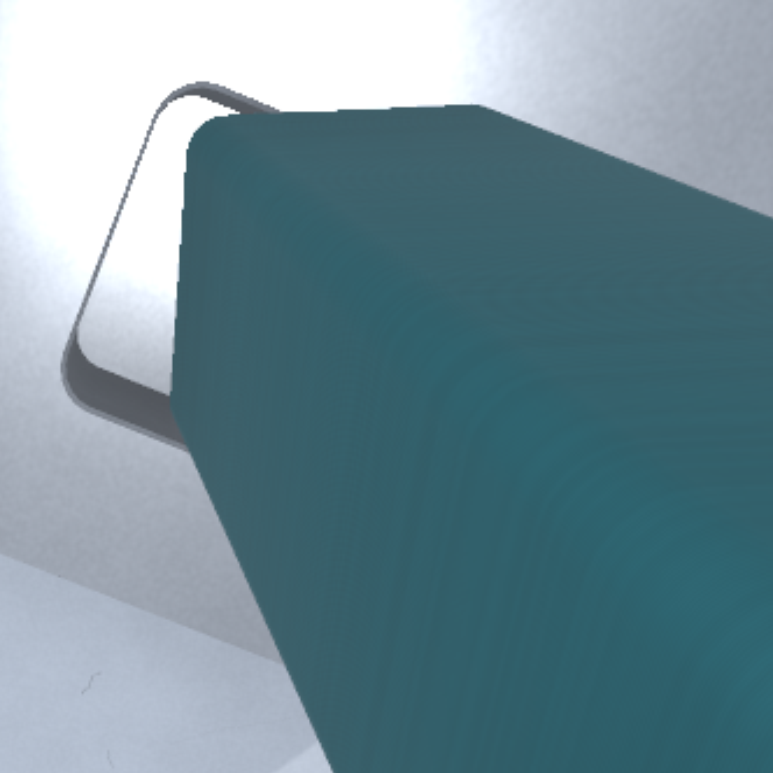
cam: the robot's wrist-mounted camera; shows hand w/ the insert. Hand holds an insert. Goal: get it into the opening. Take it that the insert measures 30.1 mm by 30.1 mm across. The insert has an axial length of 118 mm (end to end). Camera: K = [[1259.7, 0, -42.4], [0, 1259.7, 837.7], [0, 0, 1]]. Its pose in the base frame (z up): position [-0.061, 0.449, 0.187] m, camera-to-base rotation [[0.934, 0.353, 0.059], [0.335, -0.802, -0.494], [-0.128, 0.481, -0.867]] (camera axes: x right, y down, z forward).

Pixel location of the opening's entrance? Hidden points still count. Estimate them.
[252, 300]
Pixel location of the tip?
[325, 279]
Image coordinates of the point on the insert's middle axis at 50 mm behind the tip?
[500, 453]
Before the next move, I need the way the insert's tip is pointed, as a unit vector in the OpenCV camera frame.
[-0.01, -0.60, 0.80]
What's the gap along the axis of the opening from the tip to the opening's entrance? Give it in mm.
Hard to tell when looking along the axis: about 2 to 18 mm. A look from the side would help.
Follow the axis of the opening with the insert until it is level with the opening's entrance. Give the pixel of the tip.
[319, 274]
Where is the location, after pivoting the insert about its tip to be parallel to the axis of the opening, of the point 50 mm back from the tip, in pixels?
[418, 350]
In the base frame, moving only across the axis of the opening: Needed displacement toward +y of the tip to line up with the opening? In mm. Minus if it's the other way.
-4.8
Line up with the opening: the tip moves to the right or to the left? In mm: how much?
left, 6.6 mm
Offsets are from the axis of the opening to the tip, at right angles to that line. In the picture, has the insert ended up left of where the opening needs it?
No
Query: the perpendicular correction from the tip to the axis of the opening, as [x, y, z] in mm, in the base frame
[-5.4, -4.8, 0.0]
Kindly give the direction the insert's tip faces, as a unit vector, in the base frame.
[-0.18, 0.08, -0.98]
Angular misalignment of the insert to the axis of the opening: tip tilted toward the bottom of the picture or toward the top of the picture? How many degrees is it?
up, 8 degrees
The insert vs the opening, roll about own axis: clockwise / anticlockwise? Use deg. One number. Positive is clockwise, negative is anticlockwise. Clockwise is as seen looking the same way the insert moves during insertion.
-21
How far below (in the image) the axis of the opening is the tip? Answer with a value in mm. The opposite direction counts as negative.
-2.7
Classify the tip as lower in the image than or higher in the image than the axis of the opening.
higher
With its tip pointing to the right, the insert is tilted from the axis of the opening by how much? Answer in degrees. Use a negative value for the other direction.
-8
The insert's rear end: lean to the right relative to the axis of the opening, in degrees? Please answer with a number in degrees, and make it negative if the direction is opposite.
8
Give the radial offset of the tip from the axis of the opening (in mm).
7.2 mm
